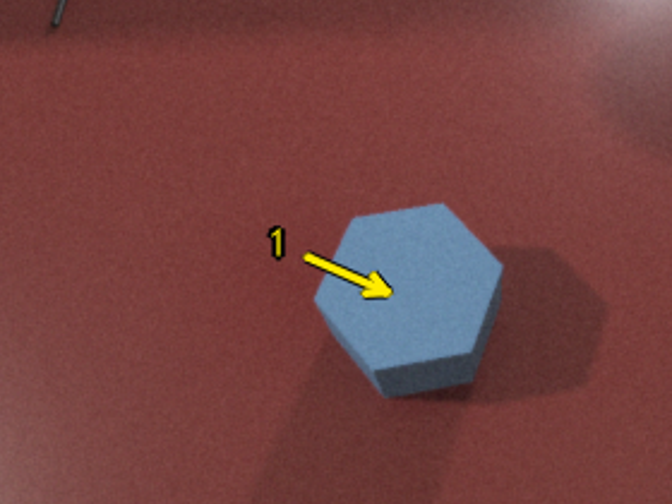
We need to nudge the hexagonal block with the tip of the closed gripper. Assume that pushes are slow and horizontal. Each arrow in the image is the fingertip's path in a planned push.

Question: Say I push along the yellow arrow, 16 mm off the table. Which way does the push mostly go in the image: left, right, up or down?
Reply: right

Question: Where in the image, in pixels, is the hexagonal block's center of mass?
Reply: (413, 301)

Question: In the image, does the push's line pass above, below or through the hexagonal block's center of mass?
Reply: Through it

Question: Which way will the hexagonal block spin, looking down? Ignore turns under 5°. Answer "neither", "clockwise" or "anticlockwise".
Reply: neither
